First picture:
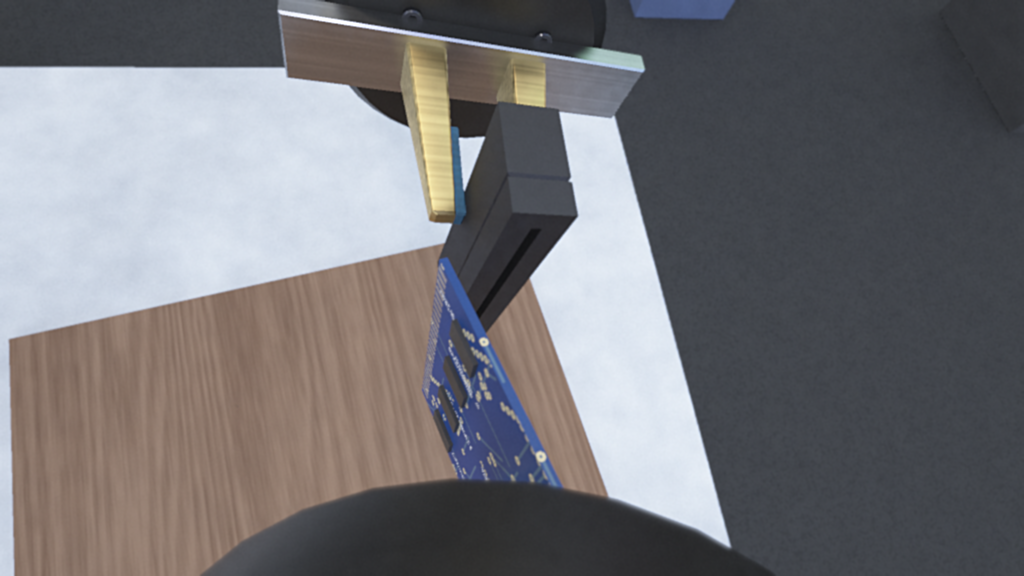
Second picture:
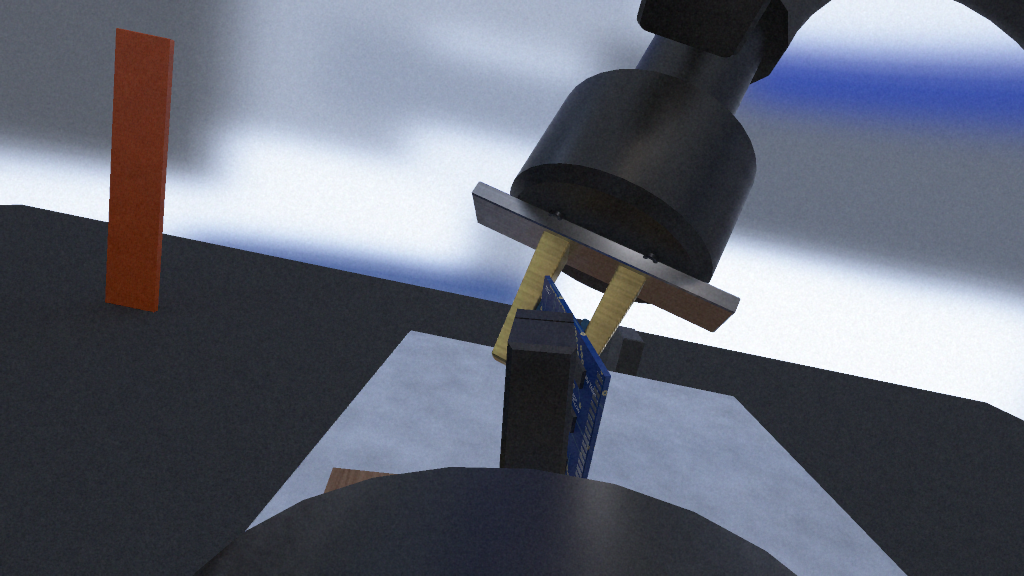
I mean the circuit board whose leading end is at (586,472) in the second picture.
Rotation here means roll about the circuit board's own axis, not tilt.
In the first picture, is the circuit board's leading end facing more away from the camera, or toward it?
Away

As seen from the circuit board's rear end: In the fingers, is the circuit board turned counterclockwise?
No

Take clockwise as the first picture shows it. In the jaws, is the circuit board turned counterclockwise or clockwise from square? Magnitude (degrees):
14° clockwise

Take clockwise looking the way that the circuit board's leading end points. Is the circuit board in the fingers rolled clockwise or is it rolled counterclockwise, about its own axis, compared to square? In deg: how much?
14° clockwise

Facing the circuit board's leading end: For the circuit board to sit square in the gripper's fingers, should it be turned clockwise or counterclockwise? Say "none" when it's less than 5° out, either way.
Clockwise
